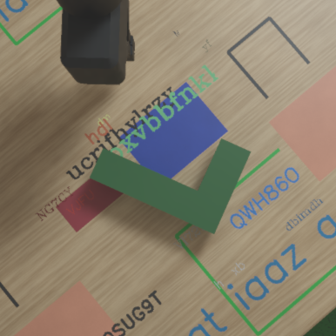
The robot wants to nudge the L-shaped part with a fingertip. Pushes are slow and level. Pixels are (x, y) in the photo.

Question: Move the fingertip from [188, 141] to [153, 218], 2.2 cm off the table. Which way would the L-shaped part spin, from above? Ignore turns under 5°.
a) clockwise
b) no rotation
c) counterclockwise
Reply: c
